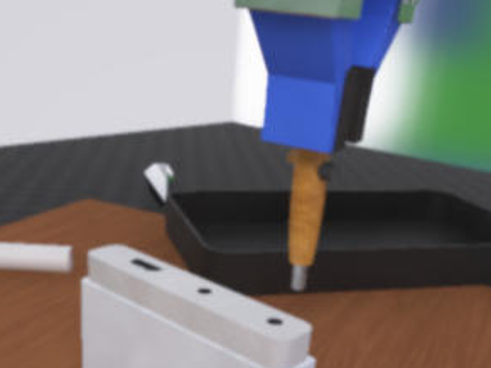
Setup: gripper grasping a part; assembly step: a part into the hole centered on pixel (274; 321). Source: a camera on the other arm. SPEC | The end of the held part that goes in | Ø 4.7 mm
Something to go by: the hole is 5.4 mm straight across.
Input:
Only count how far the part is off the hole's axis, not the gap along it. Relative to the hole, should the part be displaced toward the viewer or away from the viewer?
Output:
Toward the viewer
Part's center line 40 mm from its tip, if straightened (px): [311, 175]
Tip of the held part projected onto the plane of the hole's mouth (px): [296, 295]
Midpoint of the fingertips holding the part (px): [313, 139]
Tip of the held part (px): [297, 287]

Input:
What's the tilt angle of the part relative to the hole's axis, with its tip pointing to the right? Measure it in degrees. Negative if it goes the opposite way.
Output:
1
